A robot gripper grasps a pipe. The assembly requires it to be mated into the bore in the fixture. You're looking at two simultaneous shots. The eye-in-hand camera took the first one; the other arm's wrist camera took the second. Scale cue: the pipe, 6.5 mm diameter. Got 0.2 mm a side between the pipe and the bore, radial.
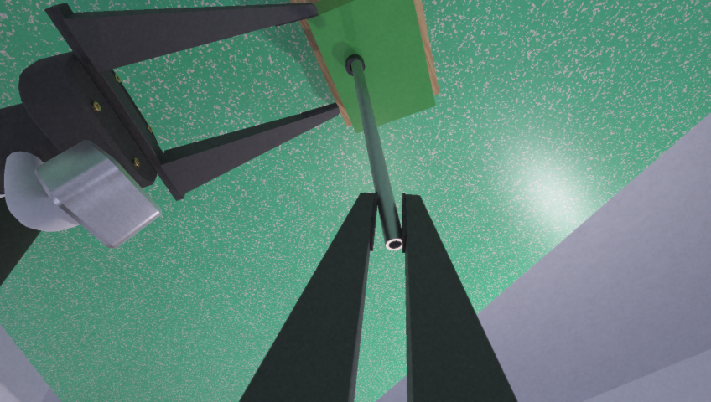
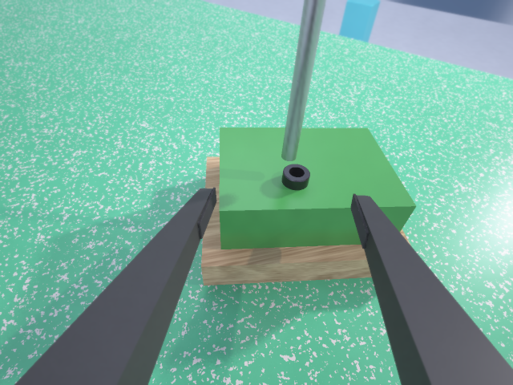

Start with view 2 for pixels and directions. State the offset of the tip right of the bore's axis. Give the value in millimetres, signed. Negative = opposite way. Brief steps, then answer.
Tip at (288, 156), bore at (296, 172)
Gap along the axis ≈ 7.4 mm
Pushed straight in, it lands at (286, 169)
Its miss has a component of 10.5 px left
Scale that way ≈ 2.24 px/mm
Offset = 10.5 / 2.24 = 4.7 mm
So: -4.7

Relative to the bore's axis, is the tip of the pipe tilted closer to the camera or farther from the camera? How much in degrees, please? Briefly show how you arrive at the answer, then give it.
If it were straight, the pipe would be seen about 53° from end-on
It's seen about 53° from end-on
Its tail end leans 53 - 53 = 0°
So: 0 deg

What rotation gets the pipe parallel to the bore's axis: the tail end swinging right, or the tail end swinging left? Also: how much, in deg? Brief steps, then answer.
Tip at (288, 156)
50 mm back along its center line: (309, 30)
If it were straight, that would be at (309, 30)
The difference has a component of 0.0 px right
At about 3.19 px/mm, that's 0.0 / 3.19 = 0.0 mm
Its tail end leans asin(0.0 / 50) = 0° that way
So: 0 deg
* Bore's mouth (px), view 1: (355, 67)
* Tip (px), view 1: (356, 65)
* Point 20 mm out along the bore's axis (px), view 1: (358, 82)
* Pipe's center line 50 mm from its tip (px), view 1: (365, 107)
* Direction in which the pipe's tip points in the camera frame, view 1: [-0.10, -0.70, 0.71]
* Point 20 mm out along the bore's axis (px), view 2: (304, 134)
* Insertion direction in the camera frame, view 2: [-0.06, 0.71, 0.70]
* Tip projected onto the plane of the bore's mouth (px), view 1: (355, 60)

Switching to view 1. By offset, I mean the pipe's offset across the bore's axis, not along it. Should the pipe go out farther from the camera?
Yes

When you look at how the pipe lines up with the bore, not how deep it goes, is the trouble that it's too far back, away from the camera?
No
